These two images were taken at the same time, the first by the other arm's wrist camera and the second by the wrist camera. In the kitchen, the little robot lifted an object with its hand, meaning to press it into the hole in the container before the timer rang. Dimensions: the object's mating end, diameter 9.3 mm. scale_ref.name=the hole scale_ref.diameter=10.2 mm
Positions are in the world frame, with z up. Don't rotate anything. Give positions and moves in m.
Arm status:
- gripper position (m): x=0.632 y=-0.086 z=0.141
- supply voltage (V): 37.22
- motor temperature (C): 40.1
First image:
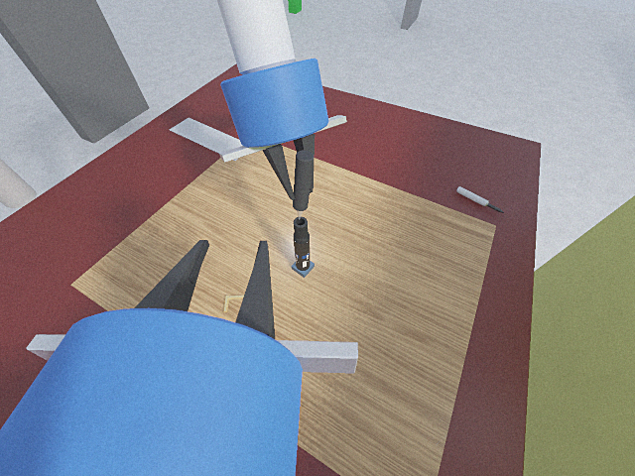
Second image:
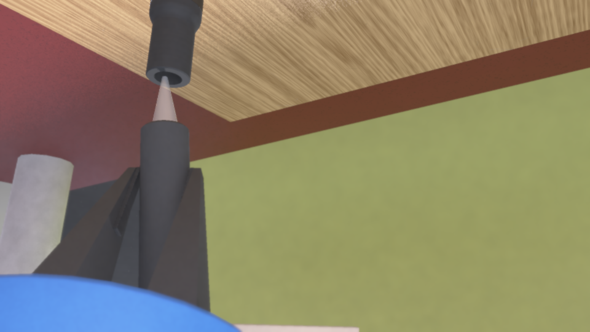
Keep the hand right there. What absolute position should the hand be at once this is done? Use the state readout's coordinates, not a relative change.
x=0.632 y=-0.086 z=0.141
